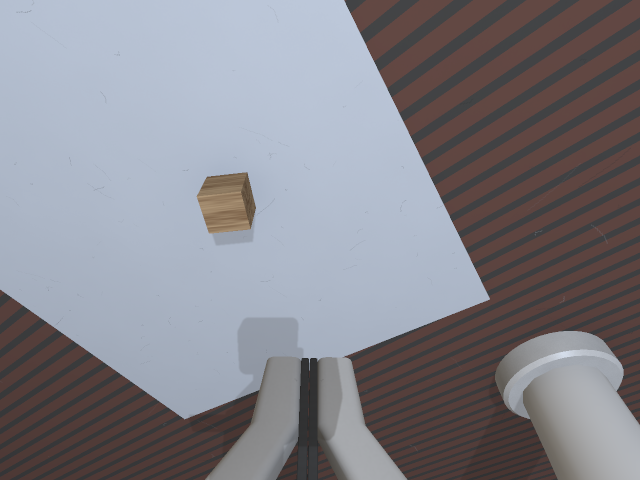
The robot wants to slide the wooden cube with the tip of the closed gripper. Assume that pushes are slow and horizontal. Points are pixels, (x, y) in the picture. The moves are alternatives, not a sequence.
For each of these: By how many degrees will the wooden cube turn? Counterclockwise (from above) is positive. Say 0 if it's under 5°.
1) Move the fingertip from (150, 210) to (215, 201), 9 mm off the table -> 0
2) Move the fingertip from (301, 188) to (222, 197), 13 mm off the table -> 56
